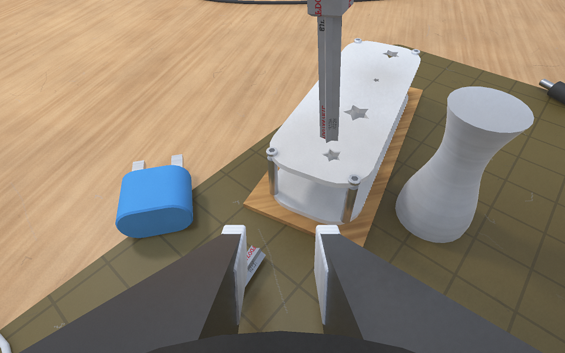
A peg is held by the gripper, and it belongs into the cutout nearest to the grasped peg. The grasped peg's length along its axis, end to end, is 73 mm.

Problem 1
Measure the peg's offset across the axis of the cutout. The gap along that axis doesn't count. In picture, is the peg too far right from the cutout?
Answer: No

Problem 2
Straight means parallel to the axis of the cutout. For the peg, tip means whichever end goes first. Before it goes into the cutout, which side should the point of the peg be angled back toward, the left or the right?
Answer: It should be angled back toward the left.

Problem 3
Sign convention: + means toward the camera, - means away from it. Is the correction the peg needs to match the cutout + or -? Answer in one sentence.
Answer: The correction is -.

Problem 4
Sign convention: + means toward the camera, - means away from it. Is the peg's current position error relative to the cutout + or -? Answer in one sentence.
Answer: The error is +.

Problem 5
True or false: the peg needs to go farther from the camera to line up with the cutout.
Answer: True
